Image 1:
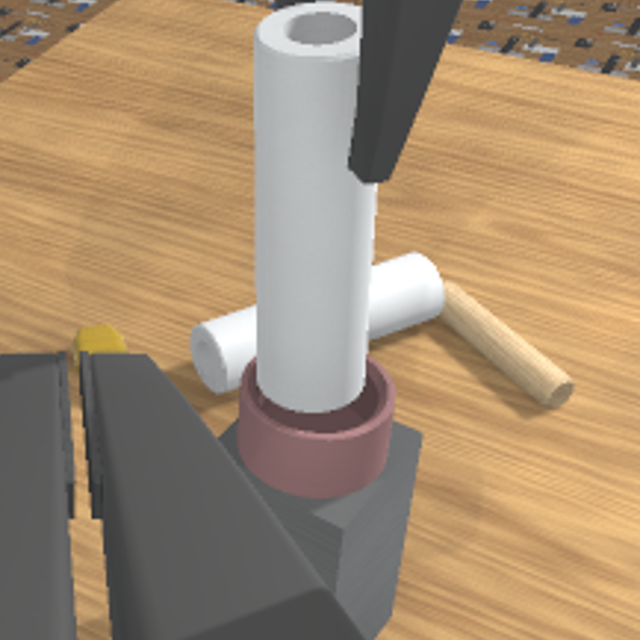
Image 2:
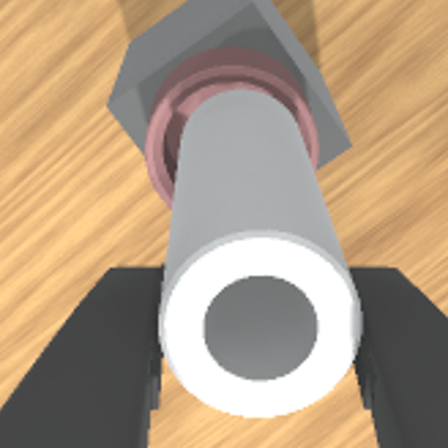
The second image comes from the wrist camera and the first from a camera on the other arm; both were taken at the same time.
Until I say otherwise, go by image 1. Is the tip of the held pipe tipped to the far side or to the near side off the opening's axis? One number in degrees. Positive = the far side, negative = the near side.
2
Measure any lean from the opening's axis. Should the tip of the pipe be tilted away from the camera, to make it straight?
No
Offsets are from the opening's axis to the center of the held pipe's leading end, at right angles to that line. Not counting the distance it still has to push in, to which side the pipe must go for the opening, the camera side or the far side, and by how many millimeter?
To the camera side, 1.1 mm.
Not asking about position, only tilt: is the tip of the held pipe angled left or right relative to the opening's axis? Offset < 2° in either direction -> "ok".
Right
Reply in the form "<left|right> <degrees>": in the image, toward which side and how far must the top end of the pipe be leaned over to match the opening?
right 3
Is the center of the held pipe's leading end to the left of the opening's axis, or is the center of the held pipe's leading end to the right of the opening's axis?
Left
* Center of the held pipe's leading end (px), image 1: [310, 376]
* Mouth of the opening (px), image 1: [317, 386]
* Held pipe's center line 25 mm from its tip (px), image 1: [312, 286]
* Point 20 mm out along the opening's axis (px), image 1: [324, 314]
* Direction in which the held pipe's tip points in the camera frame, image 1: [0.12, 0.78, 0.61]
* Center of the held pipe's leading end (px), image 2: [241, 149]
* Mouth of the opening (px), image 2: [231, 152]
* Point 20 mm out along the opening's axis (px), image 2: [234, 186]
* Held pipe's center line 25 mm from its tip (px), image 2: [245, 186]
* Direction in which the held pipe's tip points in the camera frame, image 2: [0.00, -0.31, 0.95]
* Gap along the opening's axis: 1.7 mm
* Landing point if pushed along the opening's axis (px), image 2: [241, 147]
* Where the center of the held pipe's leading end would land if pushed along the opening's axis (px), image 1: [309, 382]
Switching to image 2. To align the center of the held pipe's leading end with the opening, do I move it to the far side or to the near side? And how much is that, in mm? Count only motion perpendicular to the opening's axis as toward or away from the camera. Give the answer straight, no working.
Far side, 0.9 mm
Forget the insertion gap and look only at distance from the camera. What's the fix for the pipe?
Move it away from the camera.
